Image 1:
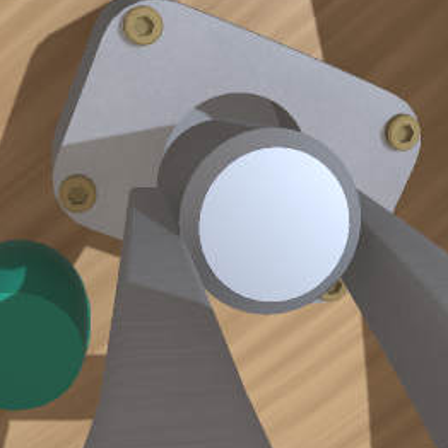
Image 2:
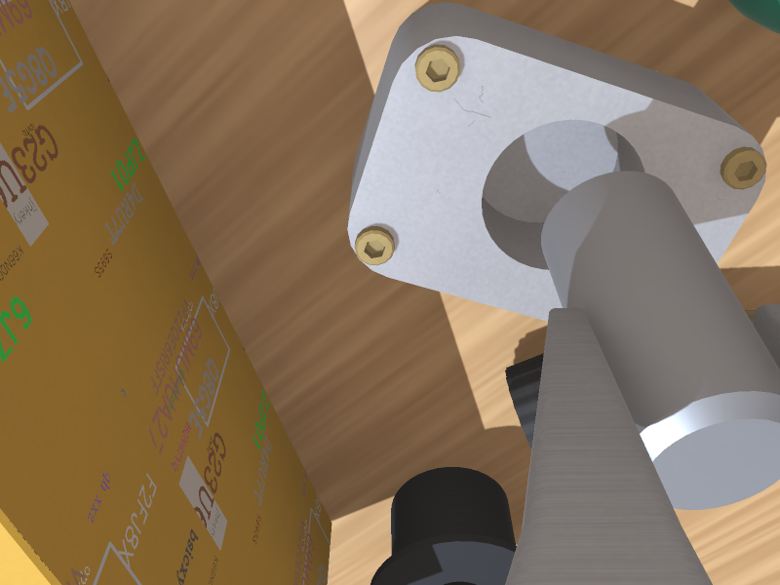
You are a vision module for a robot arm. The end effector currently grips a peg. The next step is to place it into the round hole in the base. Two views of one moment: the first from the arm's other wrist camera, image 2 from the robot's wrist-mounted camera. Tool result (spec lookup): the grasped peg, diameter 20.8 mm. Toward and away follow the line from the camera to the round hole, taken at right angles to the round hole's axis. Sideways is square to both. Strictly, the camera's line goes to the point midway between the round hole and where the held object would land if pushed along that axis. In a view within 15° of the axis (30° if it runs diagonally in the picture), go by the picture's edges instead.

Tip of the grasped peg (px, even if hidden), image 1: (219, 183)
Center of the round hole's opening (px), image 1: (236, 167)
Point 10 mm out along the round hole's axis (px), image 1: (249, 184)
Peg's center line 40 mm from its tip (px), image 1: (267, 219)
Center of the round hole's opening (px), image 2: (563, 198)
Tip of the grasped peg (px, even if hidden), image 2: (606, 221)
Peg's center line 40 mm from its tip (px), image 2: (705, 433)
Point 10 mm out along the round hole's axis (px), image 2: (576, 226)
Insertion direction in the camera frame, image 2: [-0.01, -0.52, 0.85]
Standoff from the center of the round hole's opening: 8.8 mm
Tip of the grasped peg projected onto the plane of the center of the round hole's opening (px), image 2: (593, 197)
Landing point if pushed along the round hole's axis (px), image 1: (209, 168)
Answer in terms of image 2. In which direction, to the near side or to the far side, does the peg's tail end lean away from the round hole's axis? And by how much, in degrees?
Far side, 12°
